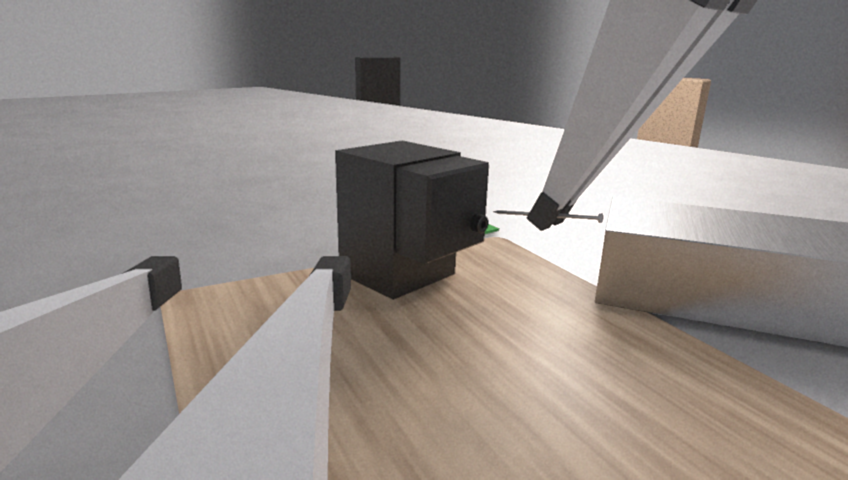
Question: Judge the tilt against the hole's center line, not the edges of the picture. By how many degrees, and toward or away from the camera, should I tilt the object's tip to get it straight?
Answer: 2 degrees, away from the camera.
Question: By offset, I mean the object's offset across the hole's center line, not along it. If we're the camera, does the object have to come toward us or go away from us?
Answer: away from us
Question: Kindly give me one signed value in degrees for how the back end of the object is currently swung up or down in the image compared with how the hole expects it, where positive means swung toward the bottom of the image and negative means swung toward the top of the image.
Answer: -11°
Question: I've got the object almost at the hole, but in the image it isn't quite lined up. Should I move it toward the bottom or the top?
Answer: bottom
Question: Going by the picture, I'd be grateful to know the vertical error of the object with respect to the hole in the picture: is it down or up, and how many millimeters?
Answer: Up, 7.3 mm
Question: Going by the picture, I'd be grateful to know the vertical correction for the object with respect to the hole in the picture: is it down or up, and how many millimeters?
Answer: Down, 7.3 mm
